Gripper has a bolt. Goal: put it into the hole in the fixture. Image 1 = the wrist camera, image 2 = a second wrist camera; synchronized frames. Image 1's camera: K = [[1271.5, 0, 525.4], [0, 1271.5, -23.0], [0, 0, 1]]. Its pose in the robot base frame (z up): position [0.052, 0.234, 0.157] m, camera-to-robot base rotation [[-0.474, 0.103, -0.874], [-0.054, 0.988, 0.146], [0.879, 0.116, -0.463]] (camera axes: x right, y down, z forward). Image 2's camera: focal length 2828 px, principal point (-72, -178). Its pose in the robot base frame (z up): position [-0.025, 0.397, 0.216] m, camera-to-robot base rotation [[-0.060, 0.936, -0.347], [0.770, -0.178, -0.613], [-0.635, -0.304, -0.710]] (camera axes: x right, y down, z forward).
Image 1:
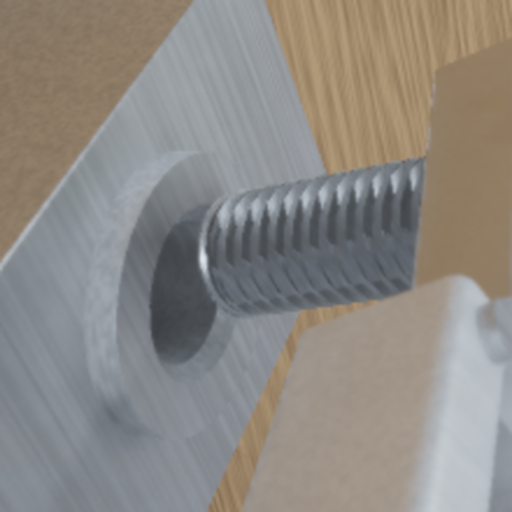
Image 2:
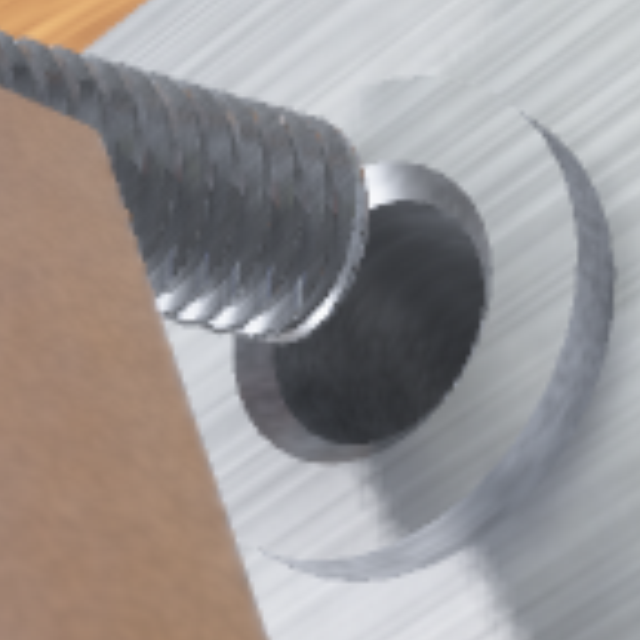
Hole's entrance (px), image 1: (199, 292)
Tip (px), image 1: (238, 254)
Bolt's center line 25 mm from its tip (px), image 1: (400, 228)
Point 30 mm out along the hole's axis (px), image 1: (426, 305)
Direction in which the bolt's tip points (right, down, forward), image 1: [-0.86, 0.22, 0.45]
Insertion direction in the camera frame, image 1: [-0.96, 0.02, 0.29]
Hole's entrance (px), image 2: (358, 309)
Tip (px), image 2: (300, 232)
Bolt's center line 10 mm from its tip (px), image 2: (181, 202)
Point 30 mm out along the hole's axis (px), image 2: (60, 126)
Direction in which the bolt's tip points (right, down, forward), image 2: [0.85, 0.26, 0.45]
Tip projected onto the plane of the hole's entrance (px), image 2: (327, 249)
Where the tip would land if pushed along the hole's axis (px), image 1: (217, 253)
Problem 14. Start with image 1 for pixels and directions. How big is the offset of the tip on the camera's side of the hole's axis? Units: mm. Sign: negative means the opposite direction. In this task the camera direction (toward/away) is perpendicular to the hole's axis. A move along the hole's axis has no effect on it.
-3
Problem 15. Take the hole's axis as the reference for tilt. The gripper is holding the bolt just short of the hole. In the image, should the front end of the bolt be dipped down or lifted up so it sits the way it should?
up
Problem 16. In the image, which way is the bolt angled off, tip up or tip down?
Tip down
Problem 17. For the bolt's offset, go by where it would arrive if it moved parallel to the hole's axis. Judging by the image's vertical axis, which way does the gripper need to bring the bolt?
Down
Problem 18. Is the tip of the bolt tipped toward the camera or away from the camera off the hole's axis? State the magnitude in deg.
Away, 13°
